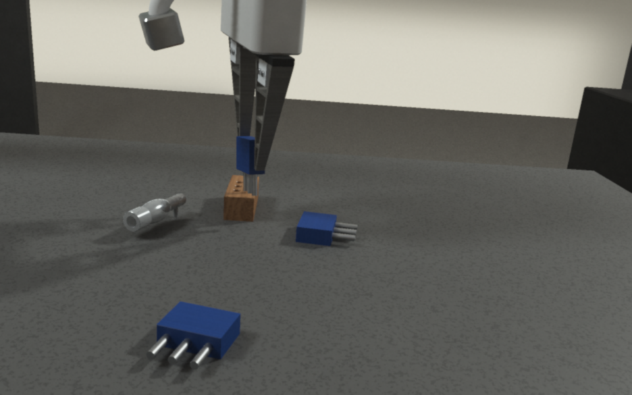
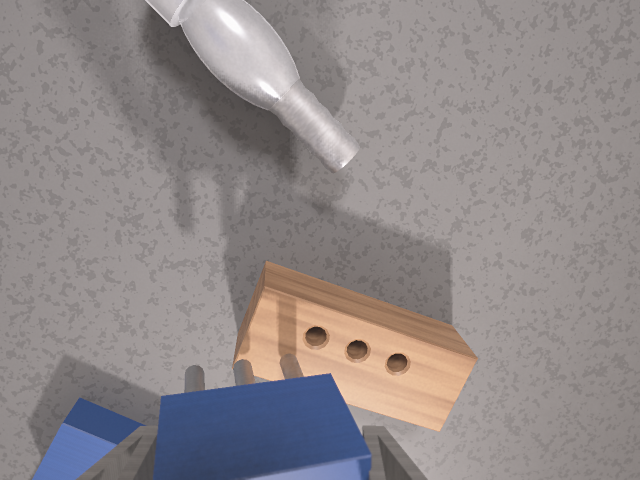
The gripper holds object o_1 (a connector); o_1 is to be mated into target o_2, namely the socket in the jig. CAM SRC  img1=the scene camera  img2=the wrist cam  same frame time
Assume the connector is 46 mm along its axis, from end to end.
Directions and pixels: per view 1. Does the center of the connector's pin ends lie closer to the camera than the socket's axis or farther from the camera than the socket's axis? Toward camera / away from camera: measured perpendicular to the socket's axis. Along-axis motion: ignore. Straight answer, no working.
closer

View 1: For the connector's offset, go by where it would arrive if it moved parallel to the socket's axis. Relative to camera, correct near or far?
Far

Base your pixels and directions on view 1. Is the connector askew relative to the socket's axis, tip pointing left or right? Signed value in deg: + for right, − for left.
2

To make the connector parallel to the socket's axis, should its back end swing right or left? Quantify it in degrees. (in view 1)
2° right

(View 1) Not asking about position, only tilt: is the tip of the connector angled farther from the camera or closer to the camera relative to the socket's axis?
closer

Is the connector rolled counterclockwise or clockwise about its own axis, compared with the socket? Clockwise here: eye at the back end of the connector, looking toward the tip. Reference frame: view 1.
counterclockwise

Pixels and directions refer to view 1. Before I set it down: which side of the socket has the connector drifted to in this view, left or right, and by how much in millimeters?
Right, 10.4 millimeters

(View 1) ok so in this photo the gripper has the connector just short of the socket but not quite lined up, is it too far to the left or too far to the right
too far to the right

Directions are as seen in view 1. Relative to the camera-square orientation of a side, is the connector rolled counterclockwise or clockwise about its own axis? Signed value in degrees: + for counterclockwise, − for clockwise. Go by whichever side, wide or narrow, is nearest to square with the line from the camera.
17

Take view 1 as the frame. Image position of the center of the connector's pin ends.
(250, 193)

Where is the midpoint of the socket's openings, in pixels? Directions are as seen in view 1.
(238, 186)

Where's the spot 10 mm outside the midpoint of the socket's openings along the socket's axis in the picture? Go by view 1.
(238, 175)

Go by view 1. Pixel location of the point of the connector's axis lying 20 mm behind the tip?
(250, 169)

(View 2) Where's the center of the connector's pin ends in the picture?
(242, 367)

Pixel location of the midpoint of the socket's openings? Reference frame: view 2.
(357, 351)

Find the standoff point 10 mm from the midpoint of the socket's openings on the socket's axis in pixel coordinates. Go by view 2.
(363, 370)

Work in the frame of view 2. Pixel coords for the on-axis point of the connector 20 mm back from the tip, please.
(251, 414)

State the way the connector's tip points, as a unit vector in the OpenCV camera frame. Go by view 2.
[-0.24, -0.27, 0.93]

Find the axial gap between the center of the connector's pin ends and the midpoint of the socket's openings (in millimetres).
3.5

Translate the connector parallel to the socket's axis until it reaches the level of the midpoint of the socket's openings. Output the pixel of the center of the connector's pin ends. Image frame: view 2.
(243, 360)

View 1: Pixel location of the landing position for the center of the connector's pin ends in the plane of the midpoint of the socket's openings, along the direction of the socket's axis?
(250, 197)
